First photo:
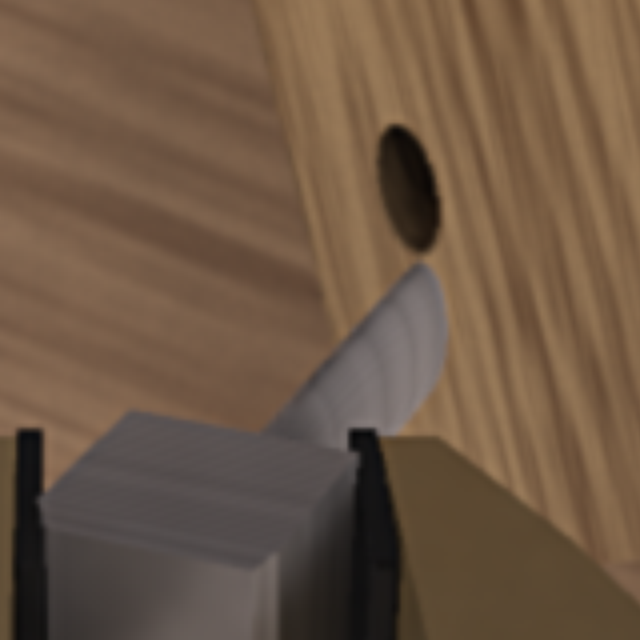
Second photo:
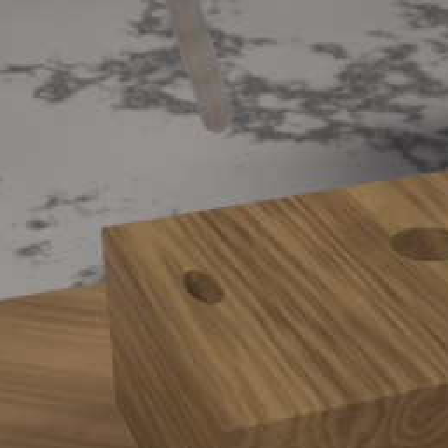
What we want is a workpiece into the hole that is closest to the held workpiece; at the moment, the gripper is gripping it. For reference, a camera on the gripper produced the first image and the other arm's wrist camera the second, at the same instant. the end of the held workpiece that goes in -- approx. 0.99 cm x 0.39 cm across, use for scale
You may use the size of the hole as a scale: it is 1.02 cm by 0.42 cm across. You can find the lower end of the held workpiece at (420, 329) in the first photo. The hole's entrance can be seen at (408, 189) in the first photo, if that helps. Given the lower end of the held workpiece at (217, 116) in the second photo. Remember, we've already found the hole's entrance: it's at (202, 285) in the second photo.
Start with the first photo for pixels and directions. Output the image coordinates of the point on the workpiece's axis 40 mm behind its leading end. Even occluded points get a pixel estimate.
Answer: (187, 602)

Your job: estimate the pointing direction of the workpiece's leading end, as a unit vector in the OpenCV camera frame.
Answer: [0.42, -0.33, 0.85]

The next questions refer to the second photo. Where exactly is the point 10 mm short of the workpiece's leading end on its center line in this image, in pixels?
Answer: (194, 40)

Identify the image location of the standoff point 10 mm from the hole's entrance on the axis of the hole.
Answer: (199, 218)

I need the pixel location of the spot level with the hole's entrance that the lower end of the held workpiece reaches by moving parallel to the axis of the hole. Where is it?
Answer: (221, 288)

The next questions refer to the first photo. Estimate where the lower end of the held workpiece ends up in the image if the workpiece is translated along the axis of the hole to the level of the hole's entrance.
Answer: (442, 206)

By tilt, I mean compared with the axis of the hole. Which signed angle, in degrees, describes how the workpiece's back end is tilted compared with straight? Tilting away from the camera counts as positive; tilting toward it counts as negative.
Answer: +4°

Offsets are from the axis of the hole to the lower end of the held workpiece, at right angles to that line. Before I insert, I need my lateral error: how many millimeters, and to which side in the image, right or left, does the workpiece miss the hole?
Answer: 3 mm, right

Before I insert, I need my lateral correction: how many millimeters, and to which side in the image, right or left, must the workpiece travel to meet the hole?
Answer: 3 mm, left

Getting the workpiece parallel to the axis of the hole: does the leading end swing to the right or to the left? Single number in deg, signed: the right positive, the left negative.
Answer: -14

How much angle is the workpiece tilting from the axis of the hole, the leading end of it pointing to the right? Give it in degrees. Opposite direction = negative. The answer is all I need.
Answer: 14

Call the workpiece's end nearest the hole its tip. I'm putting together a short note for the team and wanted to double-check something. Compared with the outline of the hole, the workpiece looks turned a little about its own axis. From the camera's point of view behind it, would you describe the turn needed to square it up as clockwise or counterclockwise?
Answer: Counterclockwise

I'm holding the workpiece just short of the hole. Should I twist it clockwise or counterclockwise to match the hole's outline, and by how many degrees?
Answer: Counterclockwise, 14 degrees.

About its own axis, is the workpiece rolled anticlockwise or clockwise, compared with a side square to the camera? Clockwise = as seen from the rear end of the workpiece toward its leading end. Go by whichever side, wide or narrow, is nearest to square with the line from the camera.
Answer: Anticlockwise
